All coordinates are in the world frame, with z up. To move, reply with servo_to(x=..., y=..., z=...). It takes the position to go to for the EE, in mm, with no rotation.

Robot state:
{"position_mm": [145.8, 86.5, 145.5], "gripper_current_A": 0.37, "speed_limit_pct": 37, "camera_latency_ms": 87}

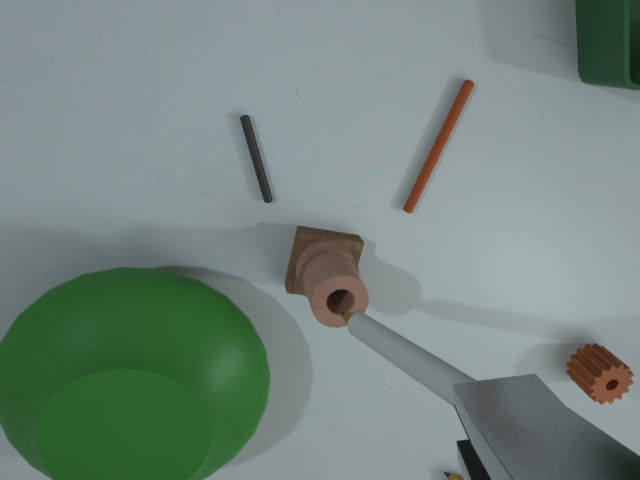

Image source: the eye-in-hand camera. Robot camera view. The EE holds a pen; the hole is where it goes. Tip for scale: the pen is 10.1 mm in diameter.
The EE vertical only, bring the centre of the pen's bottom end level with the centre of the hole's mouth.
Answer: servo_to(x=145.8, y=86.5, z=141.1)
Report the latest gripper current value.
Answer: 0.37 A
